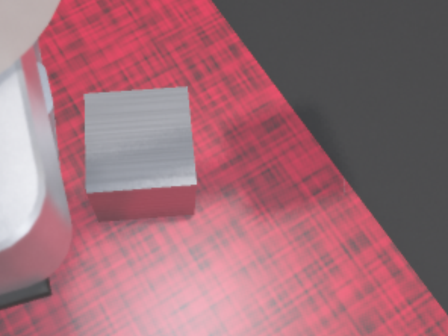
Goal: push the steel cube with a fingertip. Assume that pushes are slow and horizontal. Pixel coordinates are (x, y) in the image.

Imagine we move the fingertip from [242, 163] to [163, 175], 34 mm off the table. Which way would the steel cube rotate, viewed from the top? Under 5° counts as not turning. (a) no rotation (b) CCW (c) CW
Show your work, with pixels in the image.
In the image, it goes mostly left.
The center of mass is at [141, 156]. Projected to the push's height, it's at [140, 145].
The push's line passes below the center of mass.
Pushing left, below the center of mass, turns it clockwise.
Answer: c
